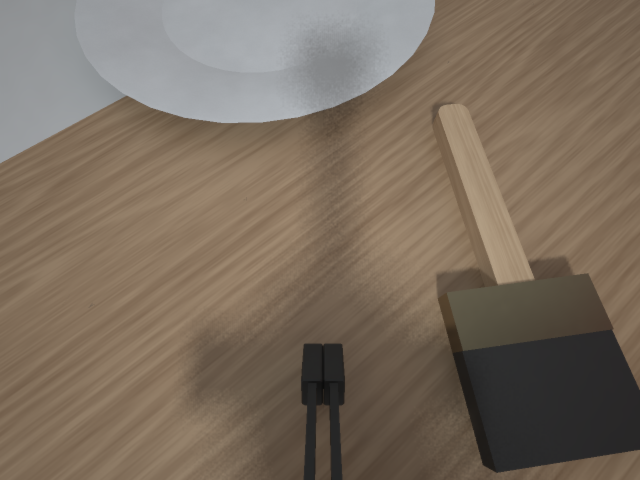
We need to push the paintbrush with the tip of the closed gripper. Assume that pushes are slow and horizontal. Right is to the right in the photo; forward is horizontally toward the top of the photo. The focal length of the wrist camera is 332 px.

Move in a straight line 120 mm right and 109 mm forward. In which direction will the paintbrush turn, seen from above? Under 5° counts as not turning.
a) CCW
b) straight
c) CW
c
